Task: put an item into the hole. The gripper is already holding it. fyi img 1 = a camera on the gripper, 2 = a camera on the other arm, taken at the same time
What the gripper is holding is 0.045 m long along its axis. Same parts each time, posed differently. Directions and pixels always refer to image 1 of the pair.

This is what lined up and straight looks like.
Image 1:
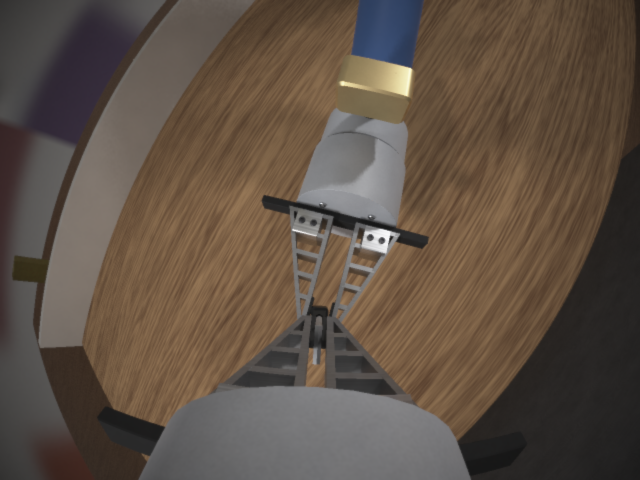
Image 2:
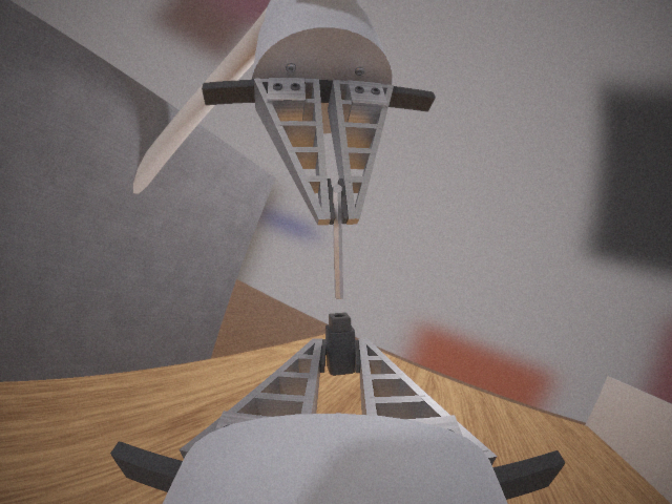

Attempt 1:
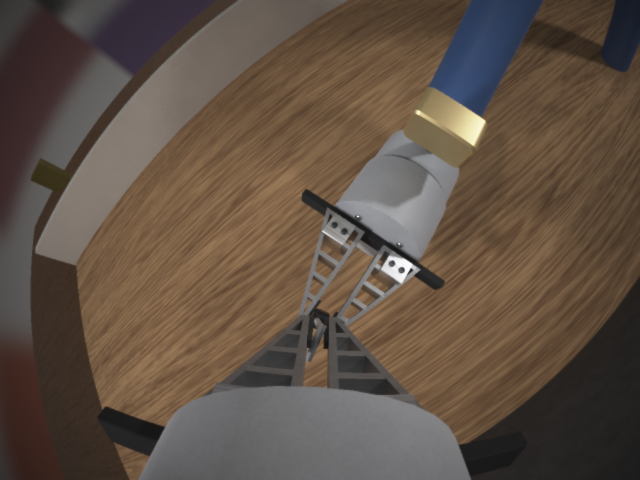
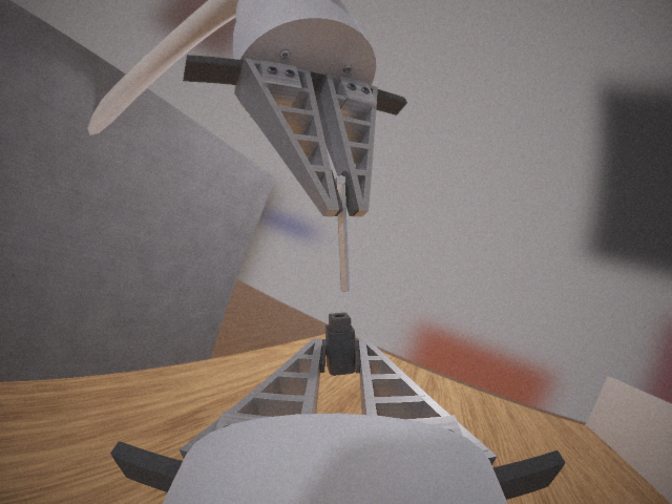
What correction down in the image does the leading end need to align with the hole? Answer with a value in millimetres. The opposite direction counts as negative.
1.8
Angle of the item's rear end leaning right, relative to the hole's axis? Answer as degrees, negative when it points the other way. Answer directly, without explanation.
2
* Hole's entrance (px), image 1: (320, 321)
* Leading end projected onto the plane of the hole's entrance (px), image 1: (317, 318)
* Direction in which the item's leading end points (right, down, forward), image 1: [-0.05, 0.19, 0.98]
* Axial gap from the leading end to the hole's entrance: 10.2 mm

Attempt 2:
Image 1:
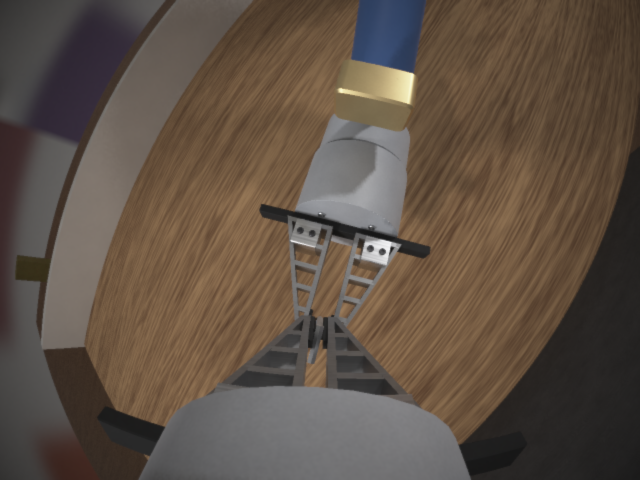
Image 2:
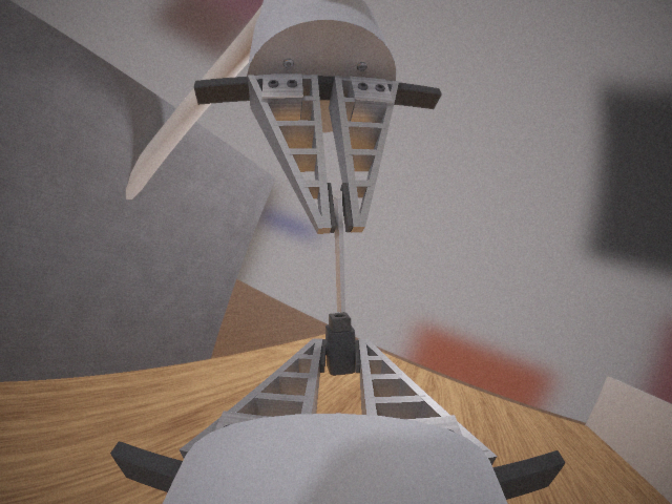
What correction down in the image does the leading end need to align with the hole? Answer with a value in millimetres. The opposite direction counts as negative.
8.1
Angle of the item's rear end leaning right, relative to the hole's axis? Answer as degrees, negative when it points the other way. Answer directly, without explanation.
1
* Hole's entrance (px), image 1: (317, 331)
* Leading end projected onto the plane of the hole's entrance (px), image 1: (319, 318)
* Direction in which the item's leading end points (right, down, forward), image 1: [0.00, 0.16, 0.99]
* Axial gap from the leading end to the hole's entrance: 4.0 mm
